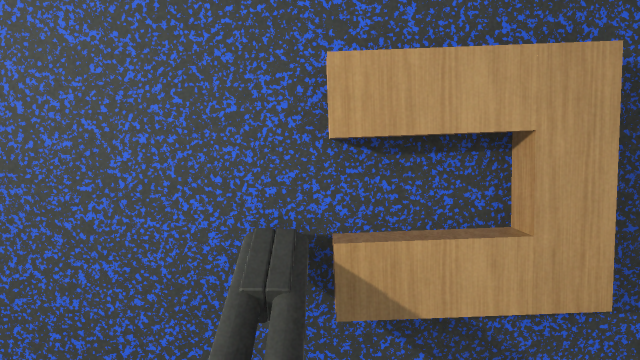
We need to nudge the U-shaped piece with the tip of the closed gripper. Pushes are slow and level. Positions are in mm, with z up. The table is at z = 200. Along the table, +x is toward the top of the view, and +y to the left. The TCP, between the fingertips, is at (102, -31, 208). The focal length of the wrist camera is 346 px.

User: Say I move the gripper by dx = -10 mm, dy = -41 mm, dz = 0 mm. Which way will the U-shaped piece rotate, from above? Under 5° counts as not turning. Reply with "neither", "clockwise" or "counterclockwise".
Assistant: counterclockwise

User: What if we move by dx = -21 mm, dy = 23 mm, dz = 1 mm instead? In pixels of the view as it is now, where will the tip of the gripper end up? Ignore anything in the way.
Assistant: (217, 297)
